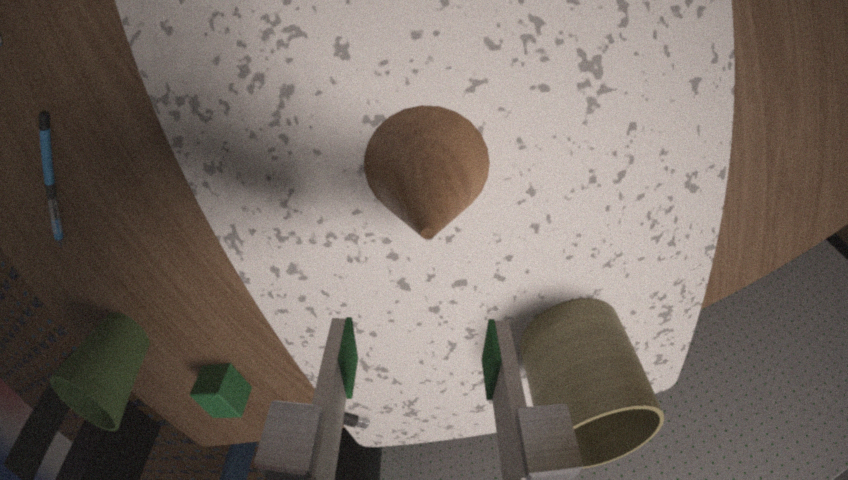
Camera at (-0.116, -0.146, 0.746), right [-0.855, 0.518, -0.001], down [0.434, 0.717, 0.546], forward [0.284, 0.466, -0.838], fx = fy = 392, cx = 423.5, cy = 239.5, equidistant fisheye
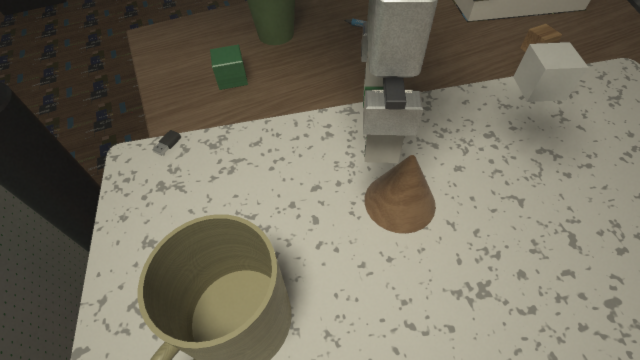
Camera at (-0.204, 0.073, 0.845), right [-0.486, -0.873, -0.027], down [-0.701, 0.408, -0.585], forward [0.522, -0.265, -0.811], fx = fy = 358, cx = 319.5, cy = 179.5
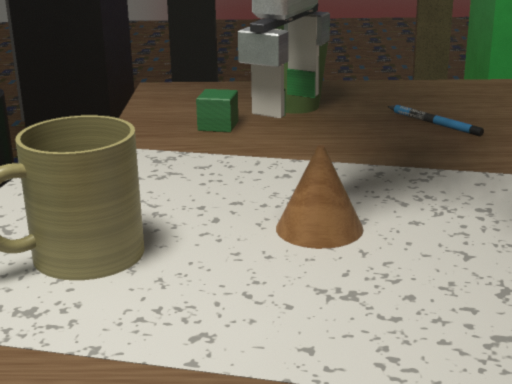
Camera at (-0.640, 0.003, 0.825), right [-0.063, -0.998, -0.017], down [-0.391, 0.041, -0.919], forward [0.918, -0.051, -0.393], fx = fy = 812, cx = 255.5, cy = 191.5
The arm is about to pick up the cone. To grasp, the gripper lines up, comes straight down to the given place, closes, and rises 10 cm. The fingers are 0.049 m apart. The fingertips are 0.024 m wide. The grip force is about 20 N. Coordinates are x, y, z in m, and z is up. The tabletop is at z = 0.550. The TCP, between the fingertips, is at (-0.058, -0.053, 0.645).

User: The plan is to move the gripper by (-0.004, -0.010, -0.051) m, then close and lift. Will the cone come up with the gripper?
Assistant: No
